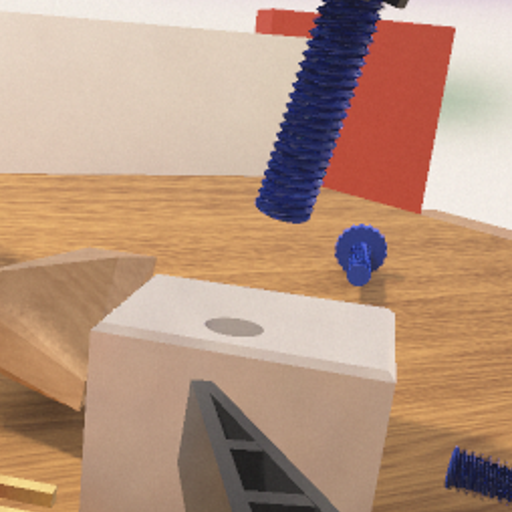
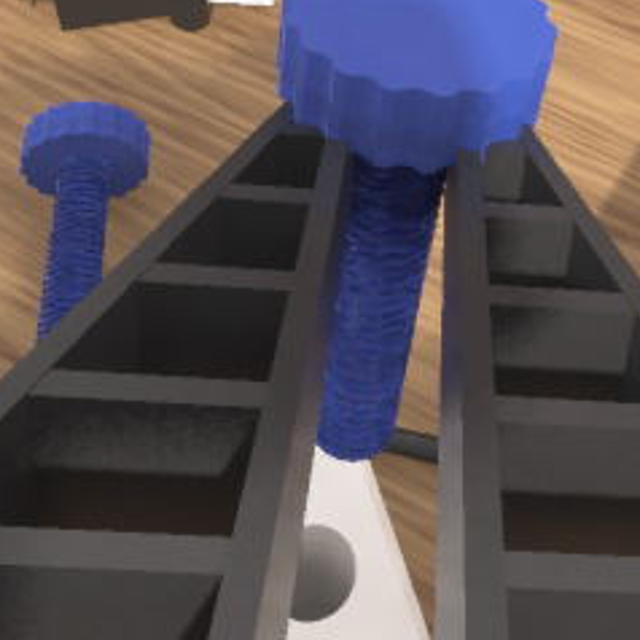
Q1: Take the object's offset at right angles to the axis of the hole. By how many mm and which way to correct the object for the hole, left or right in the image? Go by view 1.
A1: 6.9 mm left
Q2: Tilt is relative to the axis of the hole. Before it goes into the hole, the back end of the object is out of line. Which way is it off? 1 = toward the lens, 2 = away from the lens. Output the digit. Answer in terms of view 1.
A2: 1
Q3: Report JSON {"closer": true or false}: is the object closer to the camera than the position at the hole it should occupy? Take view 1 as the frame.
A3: {"closer": true}
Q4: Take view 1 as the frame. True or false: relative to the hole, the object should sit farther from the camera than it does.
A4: True
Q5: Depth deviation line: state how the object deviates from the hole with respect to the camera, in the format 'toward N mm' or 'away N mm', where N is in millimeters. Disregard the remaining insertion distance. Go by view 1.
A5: toward 9.2 mm
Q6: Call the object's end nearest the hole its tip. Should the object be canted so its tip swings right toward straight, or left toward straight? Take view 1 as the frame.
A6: Right
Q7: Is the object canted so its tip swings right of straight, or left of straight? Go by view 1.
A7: Left
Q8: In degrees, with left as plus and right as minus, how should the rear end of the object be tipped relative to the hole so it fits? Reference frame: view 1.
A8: +10°
